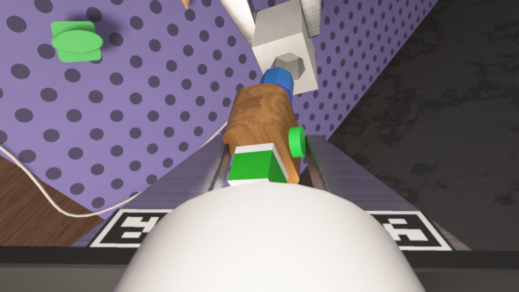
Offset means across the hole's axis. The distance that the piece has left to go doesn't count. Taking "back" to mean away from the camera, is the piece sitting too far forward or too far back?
too far back
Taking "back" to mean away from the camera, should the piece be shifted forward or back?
forward
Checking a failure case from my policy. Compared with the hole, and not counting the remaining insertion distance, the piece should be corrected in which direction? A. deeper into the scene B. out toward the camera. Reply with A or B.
B
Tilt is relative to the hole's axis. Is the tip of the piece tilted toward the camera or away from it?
toward
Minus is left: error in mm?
-5.7 mm
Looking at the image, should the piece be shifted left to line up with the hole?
No
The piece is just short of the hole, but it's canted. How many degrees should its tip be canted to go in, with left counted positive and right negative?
+5°
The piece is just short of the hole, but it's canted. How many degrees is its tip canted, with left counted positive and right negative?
-5°
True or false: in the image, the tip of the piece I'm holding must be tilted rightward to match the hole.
False
